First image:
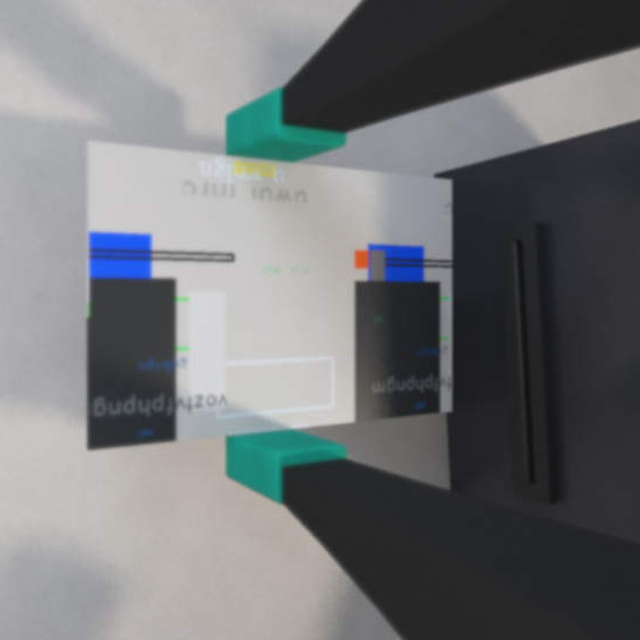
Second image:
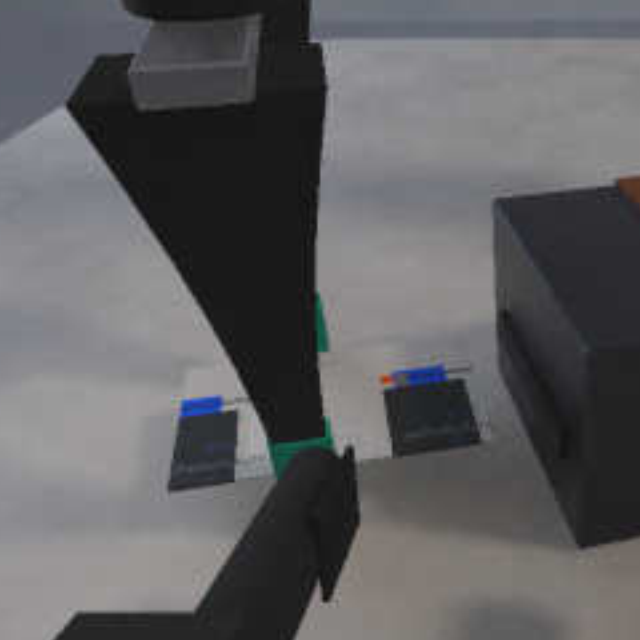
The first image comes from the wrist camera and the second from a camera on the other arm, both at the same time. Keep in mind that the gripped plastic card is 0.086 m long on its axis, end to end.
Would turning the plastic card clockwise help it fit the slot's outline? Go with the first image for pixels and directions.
No.
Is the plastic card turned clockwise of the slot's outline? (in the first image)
Yes.
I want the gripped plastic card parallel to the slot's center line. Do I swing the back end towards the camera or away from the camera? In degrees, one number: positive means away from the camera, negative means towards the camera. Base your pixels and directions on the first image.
0.0
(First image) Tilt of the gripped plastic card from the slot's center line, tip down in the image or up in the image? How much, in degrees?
down, 2.1°
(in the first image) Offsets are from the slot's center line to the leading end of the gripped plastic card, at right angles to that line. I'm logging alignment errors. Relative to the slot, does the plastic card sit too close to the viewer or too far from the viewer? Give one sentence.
It sits too far from the viewer.
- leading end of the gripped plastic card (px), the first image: (450, 295)
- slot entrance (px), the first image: (524, 362)
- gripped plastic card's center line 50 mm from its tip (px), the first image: (265, 295)
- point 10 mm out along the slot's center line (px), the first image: (493, 365)
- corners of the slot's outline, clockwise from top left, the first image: (514, 245), (520, 244), (533, 480), (527, 479)
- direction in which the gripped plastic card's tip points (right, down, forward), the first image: [0.89, 0.00, 0.46]
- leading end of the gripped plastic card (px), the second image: (477, 383)
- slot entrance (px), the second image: (526, 378)
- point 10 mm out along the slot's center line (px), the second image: (491, 384)
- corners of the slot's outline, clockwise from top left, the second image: (503, 328), (554, 433), (553, 438), (503, 333)
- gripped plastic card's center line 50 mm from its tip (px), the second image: (308, 407)
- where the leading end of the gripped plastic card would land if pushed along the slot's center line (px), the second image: (512, 377)
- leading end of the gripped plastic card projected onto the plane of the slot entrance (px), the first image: (484, 294)
